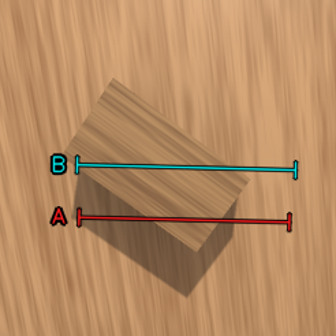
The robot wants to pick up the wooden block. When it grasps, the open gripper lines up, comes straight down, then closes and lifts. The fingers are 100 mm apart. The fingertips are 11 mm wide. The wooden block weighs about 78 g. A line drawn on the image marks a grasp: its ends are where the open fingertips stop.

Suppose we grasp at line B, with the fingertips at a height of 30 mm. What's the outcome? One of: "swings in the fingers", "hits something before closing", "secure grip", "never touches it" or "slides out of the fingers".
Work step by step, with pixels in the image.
Open fingertips: [77, 164] and [295, 170]
Way in: a finger hits the wooden block at [70, 162].
Answer: hits something before closing
